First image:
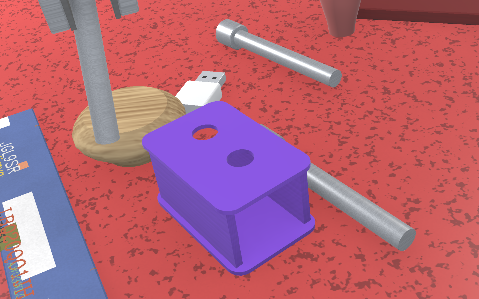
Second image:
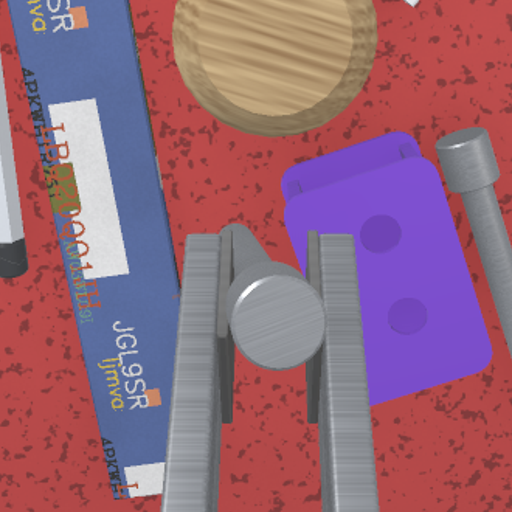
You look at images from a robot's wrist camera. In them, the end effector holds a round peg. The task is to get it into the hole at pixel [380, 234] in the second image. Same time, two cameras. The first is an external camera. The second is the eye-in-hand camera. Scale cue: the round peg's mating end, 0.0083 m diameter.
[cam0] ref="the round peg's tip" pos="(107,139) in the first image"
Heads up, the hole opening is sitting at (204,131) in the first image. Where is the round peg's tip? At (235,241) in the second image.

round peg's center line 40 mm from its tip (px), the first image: (86,25)
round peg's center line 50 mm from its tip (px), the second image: (257,283)
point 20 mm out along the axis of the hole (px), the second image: (392,264)
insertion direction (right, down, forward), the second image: [-0.01, -0.27, 0.96]
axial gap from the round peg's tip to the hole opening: 7.6 mm
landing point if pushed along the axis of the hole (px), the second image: (236,231)
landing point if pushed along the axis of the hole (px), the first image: (113,156)
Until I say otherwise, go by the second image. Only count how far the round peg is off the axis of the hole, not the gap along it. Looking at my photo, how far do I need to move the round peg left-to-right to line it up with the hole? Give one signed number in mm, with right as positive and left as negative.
+32.9 mm
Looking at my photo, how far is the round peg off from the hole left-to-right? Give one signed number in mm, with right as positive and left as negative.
-32.9 mm
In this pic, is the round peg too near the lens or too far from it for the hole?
Too near
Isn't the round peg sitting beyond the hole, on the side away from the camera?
No
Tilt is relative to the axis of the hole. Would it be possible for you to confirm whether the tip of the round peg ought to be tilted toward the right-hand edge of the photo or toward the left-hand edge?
It ought to be tilted toward the right-hand edge.
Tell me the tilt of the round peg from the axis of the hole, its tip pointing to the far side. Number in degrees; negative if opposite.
10
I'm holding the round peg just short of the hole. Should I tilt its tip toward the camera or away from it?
Toward the camera.
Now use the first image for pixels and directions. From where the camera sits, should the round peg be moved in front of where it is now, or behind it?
behind
